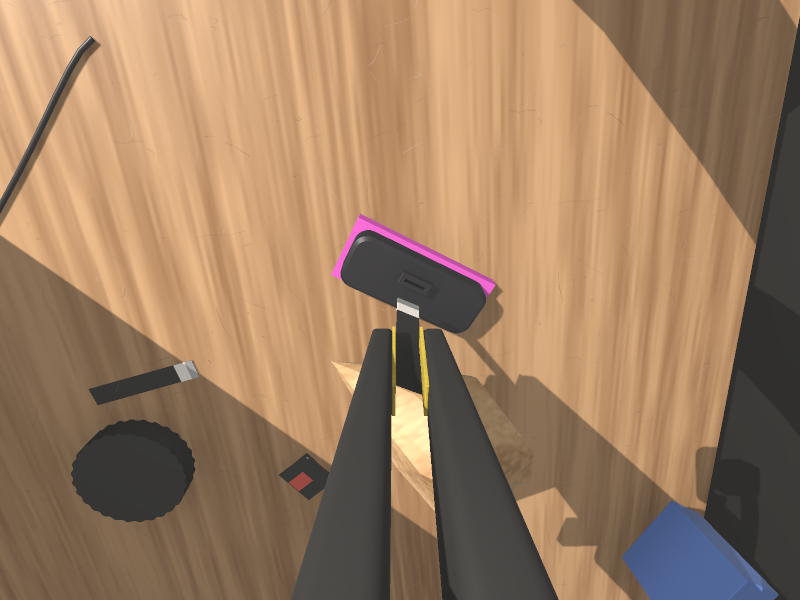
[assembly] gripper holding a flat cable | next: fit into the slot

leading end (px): (408, 302)
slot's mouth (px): (414, 285)
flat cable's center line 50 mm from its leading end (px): (407, 375)
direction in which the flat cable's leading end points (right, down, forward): [0.02, -0.49, 0.87]
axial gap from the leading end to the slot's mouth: 18.1 mm
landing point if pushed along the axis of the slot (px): (407, 284)

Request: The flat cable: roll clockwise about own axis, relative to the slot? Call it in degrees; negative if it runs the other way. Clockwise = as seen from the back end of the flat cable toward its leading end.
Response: -2

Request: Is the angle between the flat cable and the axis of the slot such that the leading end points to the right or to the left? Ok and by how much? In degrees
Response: right, 1°

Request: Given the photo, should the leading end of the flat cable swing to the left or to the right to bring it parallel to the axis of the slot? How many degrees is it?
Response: left, 1°

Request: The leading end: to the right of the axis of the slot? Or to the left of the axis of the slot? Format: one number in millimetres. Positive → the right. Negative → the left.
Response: -3.7

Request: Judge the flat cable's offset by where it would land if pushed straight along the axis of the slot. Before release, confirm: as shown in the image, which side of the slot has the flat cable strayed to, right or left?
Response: Left

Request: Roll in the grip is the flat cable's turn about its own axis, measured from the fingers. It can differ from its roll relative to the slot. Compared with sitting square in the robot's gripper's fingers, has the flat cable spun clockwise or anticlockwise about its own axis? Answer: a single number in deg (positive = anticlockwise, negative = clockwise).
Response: -24

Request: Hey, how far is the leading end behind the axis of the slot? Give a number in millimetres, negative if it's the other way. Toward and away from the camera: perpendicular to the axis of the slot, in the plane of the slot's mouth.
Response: -0.4

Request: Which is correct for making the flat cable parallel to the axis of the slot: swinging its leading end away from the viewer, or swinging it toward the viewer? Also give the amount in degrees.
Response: away, 1°
